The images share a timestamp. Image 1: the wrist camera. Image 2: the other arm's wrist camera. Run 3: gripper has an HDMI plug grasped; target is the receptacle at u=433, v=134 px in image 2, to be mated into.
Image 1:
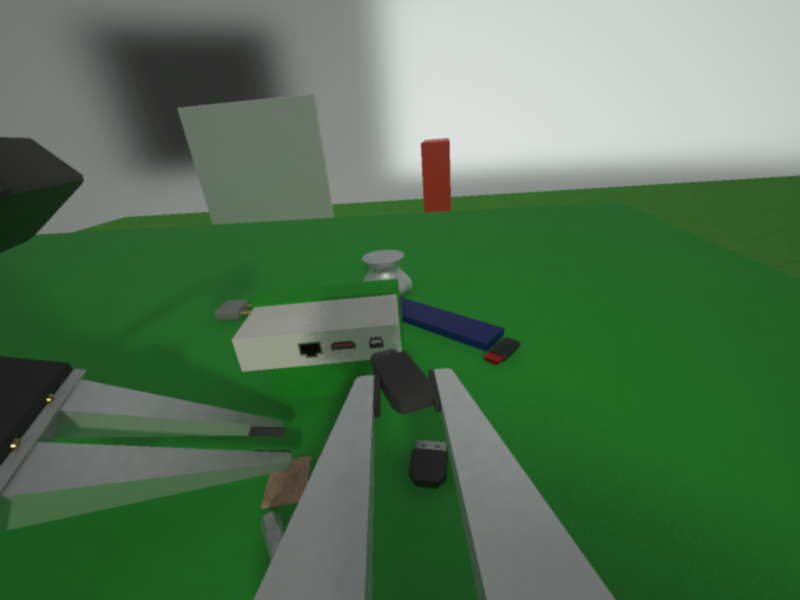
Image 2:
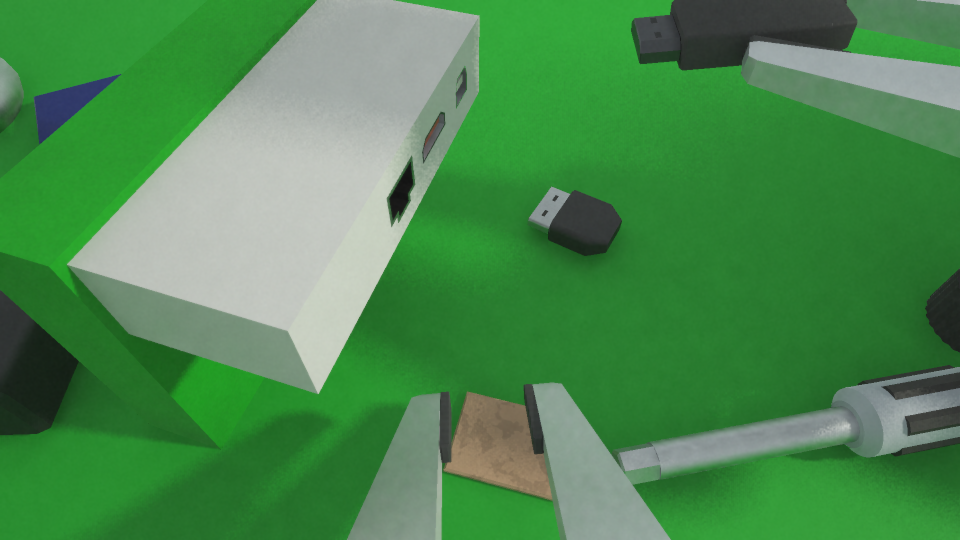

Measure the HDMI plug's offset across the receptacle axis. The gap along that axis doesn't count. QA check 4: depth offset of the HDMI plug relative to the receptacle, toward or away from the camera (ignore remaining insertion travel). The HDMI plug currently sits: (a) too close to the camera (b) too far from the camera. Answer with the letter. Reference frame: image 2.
b
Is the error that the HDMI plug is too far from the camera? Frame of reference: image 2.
Yes
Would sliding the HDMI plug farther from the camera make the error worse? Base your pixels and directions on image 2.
Yes
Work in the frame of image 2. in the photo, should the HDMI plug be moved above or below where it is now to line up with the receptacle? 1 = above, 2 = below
2
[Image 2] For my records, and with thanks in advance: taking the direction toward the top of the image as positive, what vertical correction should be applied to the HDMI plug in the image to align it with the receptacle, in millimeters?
-30 mm
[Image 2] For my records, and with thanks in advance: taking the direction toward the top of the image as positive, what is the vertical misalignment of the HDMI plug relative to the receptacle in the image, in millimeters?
+30 mm
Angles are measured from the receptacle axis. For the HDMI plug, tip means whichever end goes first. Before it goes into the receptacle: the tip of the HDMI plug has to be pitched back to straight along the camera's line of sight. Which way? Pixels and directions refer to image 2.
Away from the lens
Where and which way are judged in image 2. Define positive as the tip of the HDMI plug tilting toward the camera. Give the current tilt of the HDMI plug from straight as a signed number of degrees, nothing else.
10
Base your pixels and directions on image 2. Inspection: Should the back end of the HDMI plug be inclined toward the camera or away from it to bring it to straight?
The back end should be inclined 10° toward the camera.
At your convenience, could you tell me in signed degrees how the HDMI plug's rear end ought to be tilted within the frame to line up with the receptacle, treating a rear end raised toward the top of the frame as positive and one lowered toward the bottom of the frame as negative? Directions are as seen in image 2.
-15°
